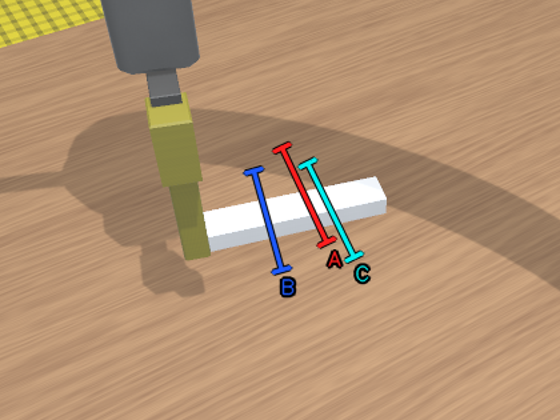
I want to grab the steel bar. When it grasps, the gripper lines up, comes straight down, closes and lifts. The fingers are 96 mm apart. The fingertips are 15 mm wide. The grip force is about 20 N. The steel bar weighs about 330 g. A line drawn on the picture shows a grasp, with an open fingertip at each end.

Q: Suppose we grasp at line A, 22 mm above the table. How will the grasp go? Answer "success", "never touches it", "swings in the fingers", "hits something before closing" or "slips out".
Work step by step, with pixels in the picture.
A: Open fingertips: [281, 147] and [326, 242]
Way in: clear.
Between the pads: nothing. They close 7 mm short of it.
Answer: never touches it
